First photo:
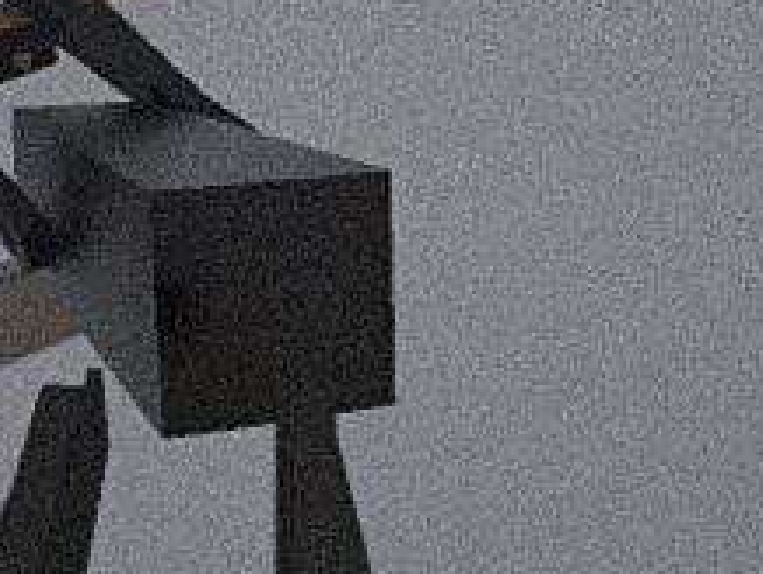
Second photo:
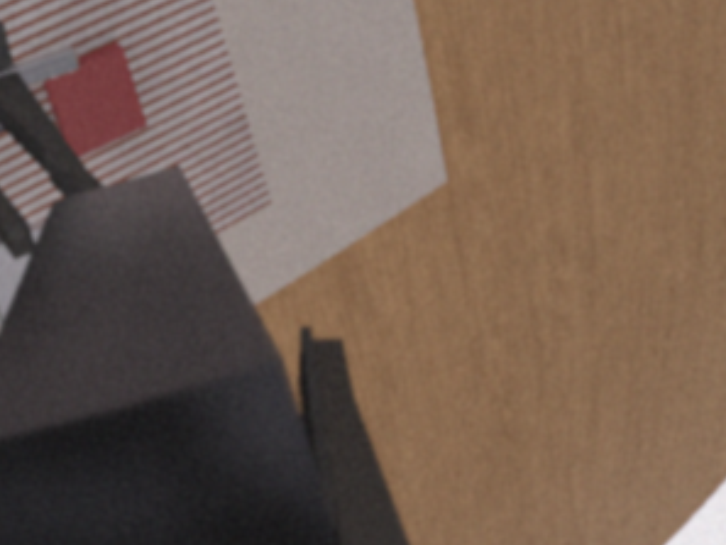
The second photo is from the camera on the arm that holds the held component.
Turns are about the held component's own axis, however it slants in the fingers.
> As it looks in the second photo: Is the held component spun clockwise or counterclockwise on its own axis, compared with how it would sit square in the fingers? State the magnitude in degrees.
16 deg counterclockwise
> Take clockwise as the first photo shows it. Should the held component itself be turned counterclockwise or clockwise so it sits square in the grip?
Counterclockwise
